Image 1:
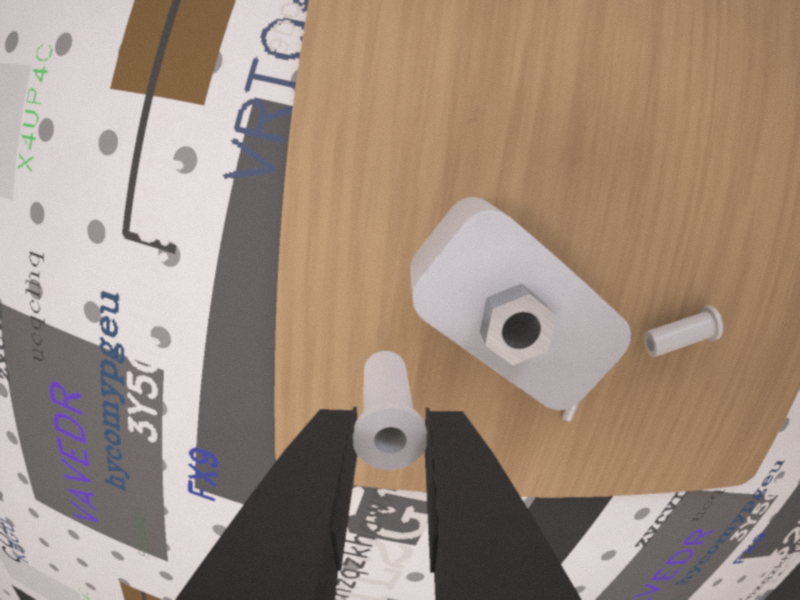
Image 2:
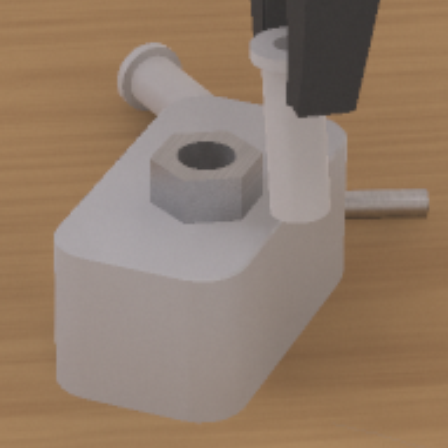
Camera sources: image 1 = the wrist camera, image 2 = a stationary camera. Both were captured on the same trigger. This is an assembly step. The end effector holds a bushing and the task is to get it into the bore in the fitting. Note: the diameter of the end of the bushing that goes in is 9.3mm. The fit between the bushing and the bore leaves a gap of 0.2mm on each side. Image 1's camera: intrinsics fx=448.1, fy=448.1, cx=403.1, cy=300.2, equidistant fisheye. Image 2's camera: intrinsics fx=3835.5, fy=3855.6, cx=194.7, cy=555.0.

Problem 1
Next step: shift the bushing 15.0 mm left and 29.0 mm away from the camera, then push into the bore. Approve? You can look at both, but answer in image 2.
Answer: No. Swing the bushing's back end 4° right and 2° toward the camera, pivoting on its tip. Then make that move, and guide it straight in.

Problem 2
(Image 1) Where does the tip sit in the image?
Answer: (385, 370)

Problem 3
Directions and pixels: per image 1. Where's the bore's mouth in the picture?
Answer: (521, 330)

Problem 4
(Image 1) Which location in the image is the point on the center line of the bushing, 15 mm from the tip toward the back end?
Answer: (387, 403)

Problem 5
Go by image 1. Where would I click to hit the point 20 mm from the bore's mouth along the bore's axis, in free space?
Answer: (546, 371)

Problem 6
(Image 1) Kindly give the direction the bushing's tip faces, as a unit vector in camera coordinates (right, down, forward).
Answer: [-0.07, -0.28, 0.96]

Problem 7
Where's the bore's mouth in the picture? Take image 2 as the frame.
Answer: (206, 155)

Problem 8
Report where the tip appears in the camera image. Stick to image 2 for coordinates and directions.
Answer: (300, 209)

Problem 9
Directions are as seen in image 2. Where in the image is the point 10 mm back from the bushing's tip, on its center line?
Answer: (297, 150)

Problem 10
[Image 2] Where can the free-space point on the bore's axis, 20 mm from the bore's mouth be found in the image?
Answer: (207, 43)

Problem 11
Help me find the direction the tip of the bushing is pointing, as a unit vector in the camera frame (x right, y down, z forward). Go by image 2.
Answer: [0.07, 0.85, 0.52]

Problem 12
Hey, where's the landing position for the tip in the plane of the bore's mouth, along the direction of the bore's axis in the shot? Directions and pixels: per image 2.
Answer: (299, 245)

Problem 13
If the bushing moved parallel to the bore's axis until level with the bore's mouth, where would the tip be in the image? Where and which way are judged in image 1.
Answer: (385, 357)

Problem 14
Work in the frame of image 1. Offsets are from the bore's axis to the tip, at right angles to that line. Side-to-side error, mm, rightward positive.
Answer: -32.5 mm

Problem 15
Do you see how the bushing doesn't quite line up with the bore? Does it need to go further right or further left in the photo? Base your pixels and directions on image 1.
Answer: It needs to go further right.
